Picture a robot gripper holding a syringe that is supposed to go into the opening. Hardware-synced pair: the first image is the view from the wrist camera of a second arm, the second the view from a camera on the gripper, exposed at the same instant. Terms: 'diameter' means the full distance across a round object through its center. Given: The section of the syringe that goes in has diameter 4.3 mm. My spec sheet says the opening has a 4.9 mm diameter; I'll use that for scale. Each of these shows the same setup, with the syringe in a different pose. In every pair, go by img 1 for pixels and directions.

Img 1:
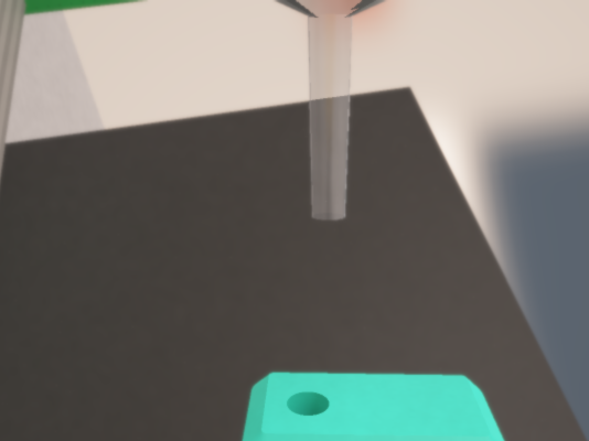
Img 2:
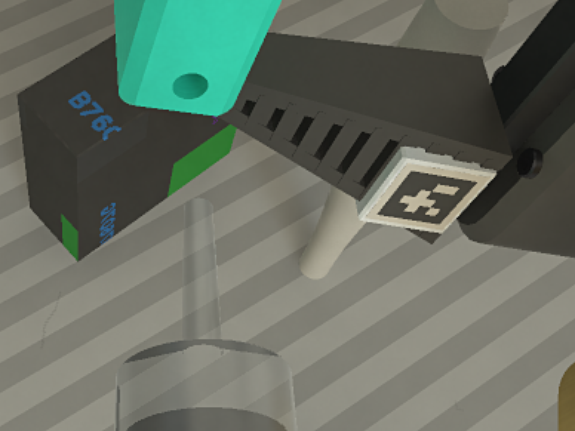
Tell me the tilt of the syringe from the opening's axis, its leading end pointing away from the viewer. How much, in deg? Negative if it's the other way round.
-4

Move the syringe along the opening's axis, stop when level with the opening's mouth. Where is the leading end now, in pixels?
x=324, y=396

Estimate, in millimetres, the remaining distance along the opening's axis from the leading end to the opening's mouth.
21.8 mm

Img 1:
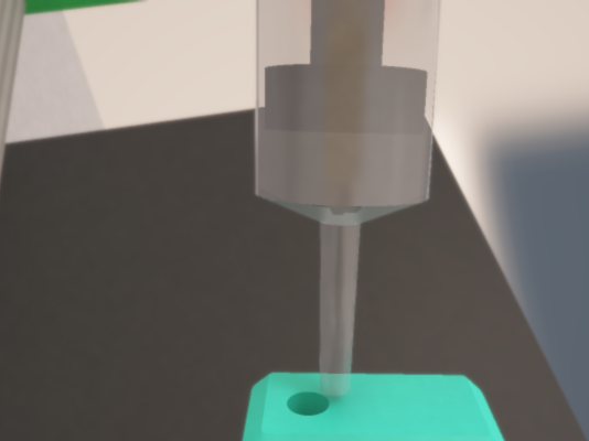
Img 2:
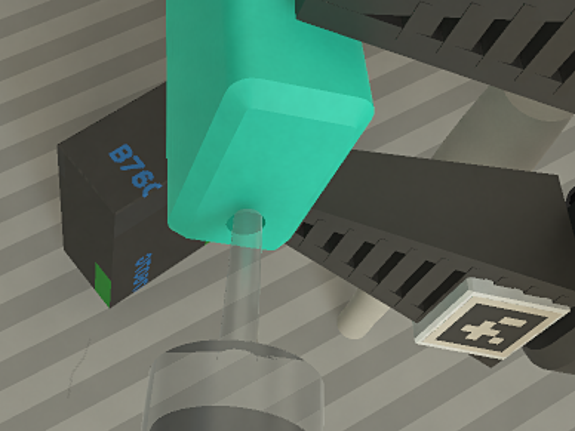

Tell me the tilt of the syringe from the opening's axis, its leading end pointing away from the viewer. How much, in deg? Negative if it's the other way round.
-7

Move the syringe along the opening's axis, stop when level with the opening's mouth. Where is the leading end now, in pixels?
x=334, y=399

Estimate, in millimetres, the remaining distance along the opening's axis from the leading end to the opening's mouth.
1.4 mm

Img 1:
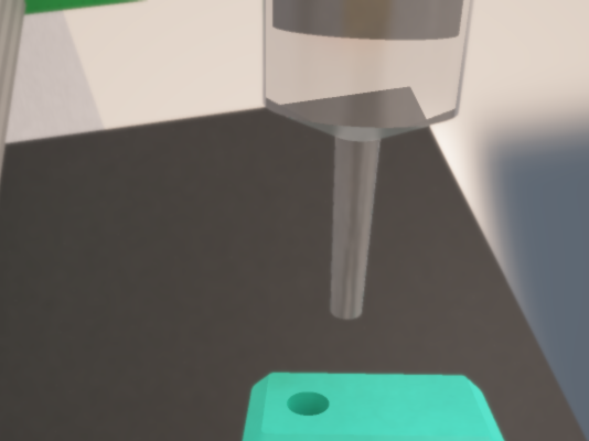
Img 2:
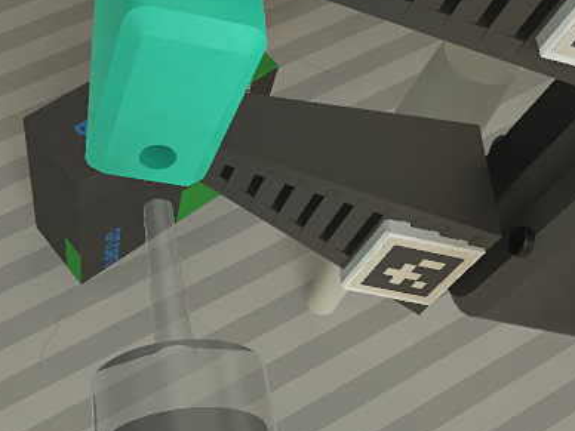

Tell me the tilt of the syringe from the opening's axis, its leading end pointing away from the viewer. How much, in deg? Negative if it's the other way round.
5

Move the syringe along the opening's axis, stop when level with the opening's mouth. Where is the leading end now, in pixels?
x=342, y=398

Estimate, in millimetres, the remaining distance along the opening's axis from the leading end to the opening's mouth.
11.2 mm

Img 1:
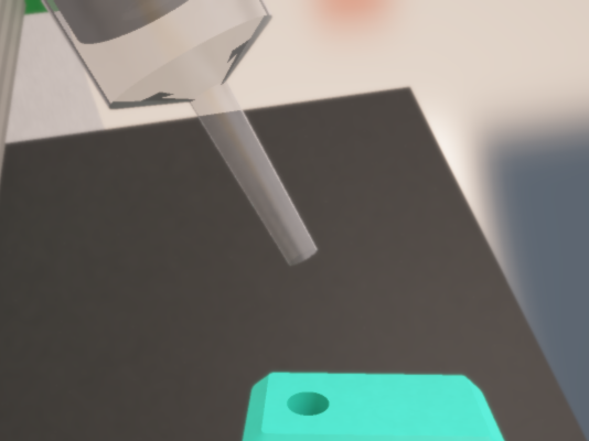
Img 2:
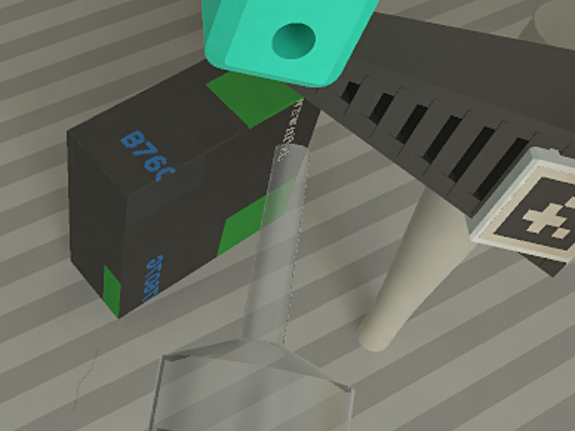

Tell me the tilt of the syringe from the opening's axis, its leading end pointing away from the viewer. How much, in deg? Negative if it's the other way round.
-5

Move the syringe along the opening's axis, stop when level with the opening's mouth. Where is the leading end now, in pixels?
x=301, y=395

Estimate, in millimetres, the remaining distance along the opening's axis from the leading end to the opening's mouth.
17.2 mm
